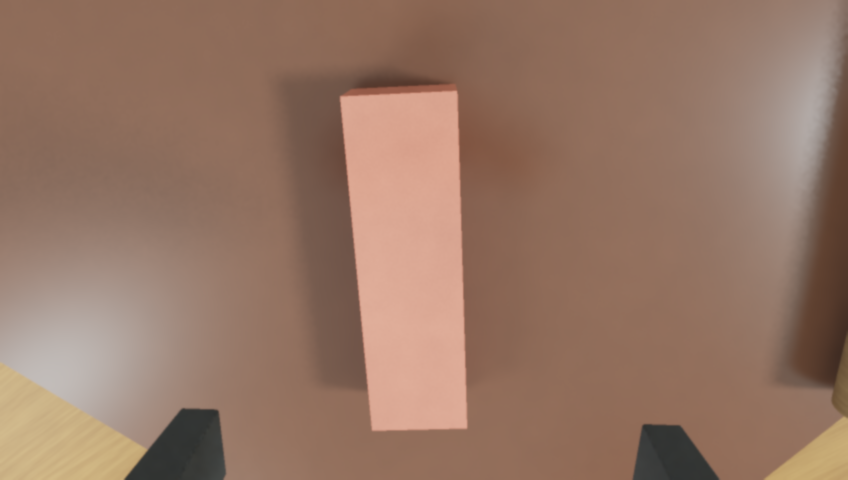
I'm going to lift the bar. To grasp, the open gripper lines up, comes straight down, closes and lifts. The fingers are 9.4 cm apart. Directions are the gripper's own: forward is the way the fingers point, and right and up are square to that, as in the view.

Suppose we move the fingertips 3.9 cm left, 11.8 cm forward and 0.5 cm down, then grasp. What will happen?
A finger hits the bar on the way in.

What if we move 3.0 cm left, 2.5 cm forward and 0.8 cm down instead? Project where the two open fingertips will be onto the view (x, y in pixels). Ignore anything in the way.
(148, 403) and (491, 414)

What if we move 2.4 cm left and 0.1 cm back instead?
(115, 441) and (528, 455)

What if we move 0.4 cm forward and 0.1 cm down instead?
(229, 434) and (630, 448)

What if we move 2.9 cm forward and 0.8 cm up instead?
(258, 347) and (607, 358)

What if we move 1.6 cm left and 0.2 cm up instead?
(151, 434) and (564, 449)

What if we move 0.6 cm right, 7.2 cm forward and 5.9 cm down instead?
(319, 445) and (568, 454)
